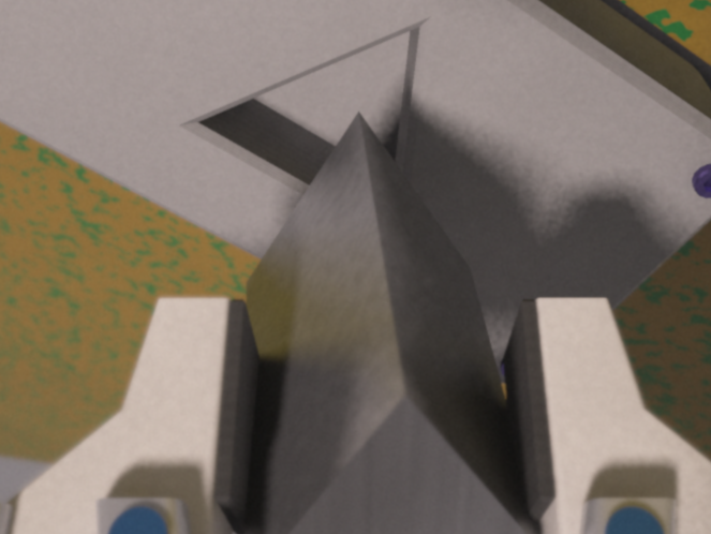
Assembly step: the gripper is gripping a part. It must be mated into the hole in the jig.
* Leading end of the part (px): [359, 224]
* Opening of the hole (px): [337, 136]
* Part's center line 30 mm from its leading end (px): [389, 443]
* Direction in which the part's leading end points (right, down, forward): [-0.10, -0.58, 0.81]
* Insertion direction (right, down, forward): [0.00, -0.53, 0.85]
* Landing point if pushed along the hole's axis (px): [359, 183]
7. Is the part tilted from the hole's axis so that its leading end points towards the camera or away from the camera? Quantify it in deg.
Towards, 3 deg
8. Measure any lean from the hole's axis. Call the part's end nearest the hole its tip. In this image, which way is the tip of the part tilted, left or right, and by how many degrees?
Left, 6 degrees
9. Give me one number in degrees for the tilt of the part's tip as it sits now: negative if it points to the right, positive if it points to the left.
+6°
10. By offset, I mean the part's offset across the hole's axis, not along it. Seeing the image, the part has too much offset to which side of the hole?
The right
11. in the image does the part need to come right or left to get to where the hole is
left
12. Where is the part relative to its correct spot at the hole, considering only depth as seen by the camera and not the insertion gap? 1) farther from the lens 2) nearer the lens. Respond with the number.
1
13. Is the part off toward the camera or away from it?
away
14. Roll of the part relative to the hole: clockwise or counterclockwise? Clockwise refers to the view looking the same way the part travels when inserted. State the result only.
Counterclockwise
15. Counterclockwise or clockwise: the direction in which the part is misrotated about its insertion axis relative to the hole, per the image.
counterclockwise
